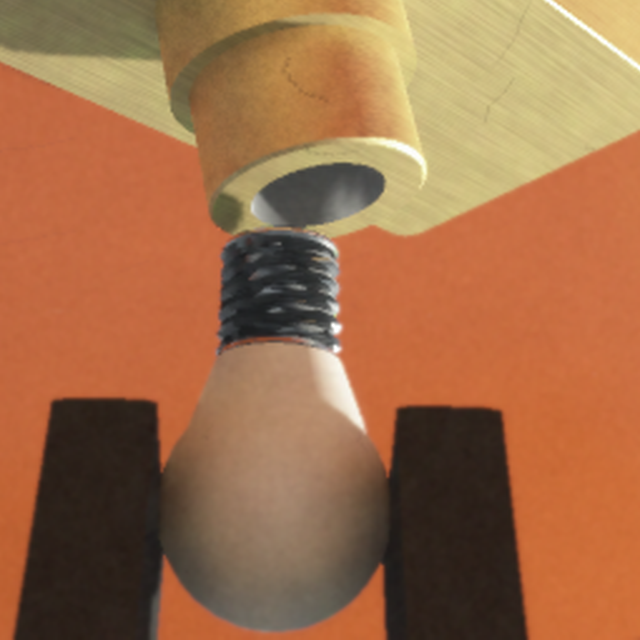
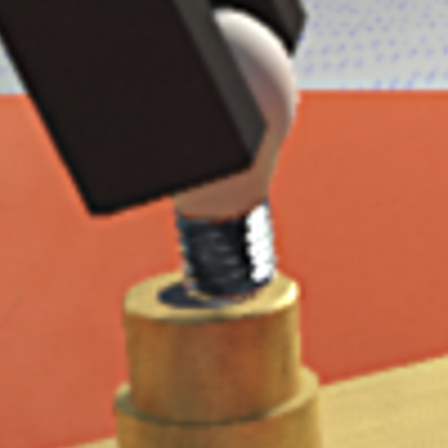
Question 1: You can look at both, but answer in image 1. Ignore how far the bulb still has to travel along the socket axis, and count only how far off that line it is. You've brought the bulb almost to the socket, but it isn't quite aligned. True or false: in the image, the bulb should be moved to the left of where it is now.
False

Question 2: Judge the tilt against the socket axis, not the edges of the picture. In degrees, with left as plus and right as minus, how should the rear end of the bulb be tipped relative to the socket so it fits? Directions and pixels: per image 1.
-11.6°

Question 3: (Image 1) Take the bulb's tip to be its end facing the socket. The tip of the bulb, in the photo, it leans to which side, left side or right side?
right

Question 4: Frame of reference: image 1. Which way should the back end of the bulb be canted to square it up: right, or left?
It should be canted right.

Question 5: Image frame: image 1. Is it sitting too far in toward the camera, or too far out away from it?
Too far out away from it

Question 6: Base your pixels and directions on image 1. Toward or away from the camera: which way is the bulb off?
Away from the camera

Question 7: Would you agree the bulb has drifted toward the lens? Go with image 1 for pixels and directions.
No
